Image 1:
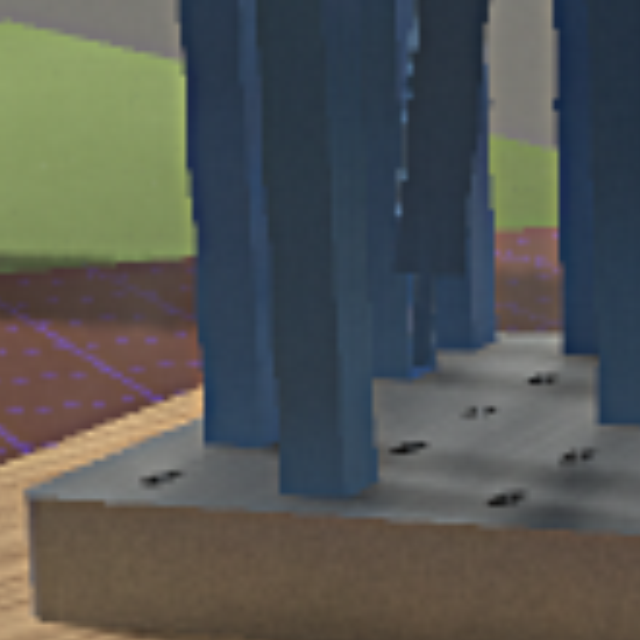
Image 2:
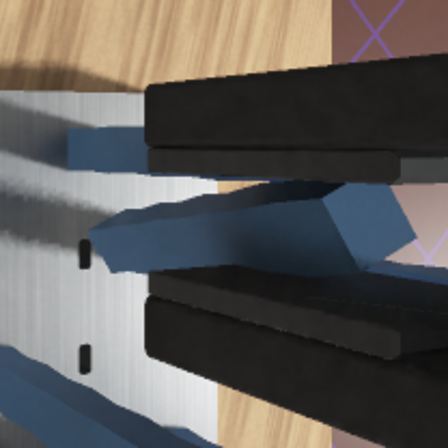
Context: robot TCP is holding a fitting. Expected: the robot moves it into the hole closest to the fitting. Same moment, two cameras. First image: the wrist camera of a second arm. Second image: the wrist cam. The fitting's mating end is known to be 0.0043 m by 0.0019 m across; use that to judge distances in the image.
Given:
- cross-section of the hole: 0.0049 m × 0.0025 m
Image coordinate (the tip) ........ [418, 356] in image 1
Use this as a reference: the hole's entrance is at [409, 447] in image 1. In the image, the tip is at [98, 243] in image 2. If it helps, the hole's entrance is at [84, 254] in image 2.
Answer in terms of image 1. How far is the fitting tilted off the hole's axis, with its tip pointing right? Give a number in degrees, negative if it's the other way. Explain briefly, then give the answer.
Tip at [418, 356]
30 mm back along its center line: [448, 23]
If it were straight, that would be at [405, 11]
The difference has a component of 42.1 px right
At about 11.83 px/mm, that's 42.1 / 11.83 = 3.6 mm
Its tail end leans asin(3.6 / 30) = 7° that way, so its tip points left
Answer: -7
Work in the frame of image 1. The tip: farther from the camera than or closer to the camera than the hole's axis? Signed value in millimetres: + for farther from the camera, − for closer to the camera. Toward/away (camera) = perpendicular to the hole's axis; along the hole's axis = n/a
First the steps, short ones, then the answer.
Image 1: tip at [418, 356], hole at [409, 447]
Image 2: tip at [98, 243], hole at [84, 254]
Let g be the gap along the axis, d the offset away from image 1's camera, and s the offset to the right in image 1
s ≈ 1.1 mm
In image 1 it looks 7.9 mm out along the axis: 0.98 g + 0.21 d = 7.9
In image 2 it looks -2.1 mm across the axis (down is positive): 0.78 d + 0.63 s = -2.1
Solving: g = 8.8 mm, d = -3.6 mm
Answer: -3.6
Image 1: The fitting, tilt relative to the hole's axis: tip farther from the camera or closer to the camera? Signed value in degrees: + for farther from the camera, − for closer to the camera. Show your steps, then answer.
If it were straight, the fitting would be seen about 80° from end-on
It's seen about 68° from end-on
Its tail end leans 80 - 68 = 12° closer to the camera, so its tip points farther from the camera
Answer: 12
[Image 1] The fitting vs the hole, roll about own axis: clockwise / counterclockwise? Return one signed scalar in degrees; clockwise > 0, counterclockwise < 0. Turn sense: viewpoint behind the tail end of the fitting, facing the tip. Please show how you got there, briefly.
Across its tip, its midline runs from [408, 356] to [429, 357]
Matched to the hole, that would run from [409, 354] to [428, 359]
So it's rolled about 26° counterclockwise
Answer: -26
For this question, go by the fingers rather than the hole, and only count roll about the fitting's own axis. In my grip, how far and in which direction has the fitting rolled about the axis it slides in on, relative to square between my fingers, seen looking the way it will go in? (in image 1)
27° counterclockwise
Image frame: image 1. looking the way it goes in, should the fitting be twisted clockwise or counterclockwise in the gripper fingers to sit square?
clockwise
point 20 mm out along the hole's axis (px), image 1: [400, 226]
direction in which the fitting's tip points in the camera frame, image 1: [-0.09, 0.91, 0.40]
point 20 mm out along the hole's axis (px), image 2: [152, 270]
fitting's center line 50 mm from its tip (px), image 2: [258, 228]
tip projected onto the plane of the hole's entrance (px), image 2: [71, 237]
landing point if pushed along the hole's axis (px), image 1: [422, 455]
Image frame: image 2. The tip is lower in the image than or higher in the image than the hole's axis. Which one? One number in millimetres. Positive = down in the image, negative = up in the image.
-2.1
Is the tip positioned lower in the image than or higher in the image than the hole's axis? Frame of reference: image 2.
higher
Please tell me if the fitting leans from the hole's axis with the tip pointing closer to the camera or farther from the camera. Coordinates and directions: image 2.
farther
